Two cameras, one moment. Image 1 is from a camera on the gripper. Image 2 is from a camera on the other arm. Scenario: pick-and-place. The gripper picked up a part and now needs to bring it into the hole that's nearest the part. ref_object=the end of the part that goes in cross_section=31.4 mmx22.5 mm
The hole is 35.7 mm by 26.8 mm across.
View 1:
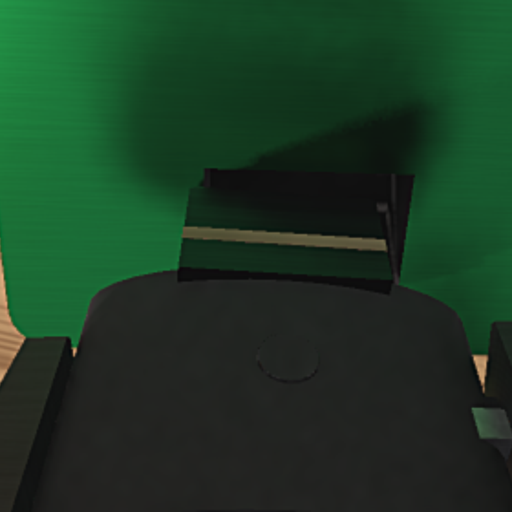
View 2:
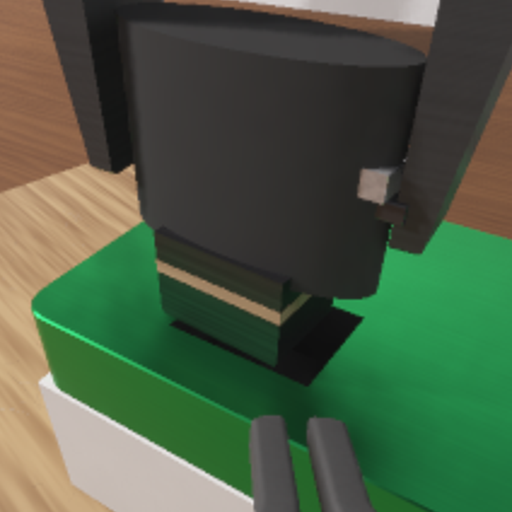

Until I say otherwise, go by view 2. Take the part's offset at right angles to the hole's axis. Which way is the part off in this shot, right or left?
It's off to the left.
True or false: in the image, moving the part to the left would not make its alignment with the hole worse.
False
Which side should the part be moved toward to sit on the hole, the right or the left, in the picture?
right
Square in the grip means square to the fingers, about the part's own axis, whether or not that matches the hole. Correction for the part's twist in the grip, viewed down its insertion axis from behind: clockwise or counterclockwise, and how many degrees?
Counterclockwise 7°
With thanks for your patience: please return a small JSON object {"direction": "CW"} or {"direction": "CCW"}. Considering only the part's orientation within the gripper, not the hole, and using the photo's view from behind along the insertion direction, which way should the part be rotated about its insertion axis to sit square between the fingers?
{"direction": "CCW"}
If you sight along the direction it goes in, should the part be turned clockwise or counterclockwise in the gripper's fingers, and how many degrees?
Counterclockwise, 7 degrees
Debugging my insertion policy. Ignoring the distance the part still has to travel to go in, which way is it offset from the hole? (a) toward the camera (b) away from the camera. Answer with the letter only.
b
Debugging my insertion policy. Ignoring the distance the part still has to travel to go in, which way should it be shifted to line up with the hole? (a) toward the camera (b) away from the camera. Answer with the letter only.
a
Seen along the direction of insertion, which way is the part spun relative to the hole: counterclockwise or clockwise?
It's spun clockwise.
